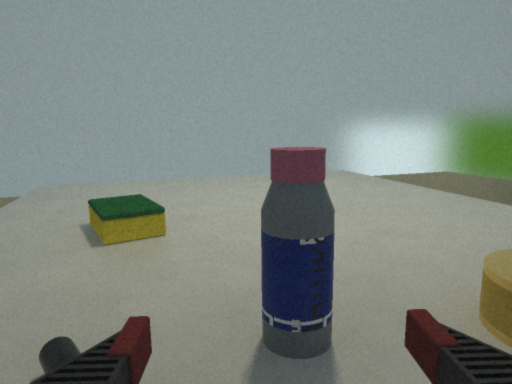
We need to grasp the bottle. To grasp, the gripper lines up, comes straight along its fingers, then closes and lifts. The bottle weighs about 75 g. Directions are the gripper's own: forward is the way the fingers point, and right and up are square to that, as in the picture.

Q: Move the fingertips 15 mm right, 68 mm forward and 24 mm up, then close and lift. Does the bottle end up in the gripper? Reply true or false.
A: true

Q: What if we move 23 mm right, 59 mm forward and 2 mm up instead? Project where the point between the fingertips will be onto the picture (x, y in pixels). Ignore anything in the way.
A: (314, 262)

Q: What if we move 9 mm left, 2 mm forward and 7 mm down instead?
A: (254, 347)
